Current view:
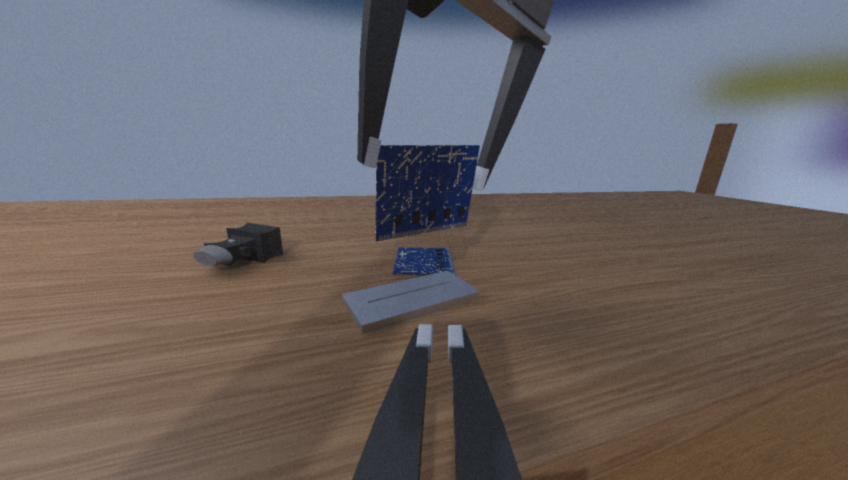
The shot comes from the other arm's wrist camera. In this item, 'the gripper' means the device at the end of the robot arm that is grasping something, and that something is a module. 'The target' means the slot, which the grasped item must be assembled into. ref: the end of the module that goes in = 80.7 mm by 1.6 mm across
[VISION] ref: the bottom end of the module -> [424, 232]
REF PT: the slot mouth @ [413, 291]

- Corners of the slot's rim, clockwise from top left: [367, 301], [449, 281], [451, 282], [369, 303]
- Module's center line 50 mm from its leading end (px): [431, 168]
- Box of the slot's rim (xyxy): [367, 281, 451, 303]
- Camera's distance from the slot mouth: 26.1 cm
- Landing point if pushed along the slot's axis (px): [422, 298]
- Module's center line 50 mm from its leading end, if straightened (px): [426, 166]

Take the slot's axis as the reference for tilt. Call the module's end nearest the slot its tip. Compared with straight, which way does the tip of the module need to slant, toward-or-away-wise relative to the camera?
Toward the camera

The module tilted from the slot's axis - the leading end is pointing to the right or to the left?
Left

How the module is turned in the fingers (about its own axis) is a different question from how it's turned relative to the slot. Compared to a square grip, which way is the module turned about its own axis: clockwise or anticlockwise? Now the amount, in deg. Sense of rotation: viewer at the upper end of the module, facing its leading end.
0°

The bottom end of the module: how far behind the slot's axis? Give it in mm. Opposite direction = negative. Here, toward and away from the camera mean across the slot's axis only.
-12.7

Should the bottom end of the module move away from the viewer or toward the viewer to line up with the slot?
Away
